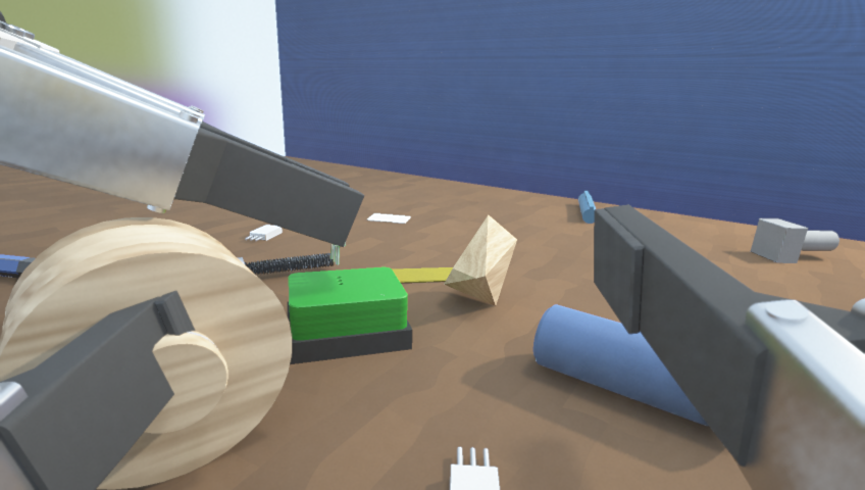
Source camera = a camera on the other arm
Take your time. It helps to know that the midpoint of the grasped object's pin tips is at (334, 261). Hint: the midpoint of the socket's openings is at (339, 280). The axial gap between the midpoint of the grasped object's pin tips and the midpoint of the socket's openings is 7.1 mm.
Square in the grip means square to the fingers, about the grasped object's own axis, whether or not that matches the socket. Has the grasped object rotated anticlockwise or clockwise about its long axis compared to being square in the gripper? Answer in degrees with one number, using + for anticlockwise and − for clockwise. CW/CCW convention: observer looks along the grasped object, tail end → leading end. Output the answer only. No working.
5
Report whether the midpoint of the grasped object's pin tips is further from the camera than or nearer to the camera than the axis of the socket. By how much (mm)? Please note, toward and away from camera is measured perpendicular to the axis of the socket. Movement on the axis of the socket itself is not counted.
Further, 3 mm
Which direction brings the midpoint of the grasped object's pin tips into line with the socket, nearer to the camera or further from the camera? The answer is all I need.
Nearer
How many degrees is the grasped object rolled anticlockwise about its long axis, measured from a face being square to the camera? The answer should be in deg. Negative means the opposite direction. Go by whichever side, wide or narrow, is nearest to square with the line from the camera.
19
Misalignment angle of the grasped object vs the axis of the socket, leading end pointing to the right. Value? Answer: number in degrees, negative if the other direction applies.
-4
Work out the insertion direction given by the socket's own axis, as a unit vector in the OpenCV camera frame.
[-0.05, 0.94, 0.33]
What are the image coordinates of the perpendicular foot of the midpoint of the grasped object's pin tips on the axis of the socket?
(339, 263)
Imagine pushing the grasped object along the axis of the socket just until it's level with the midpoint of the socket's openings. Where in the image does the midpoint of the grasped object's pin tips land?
(335, 277)
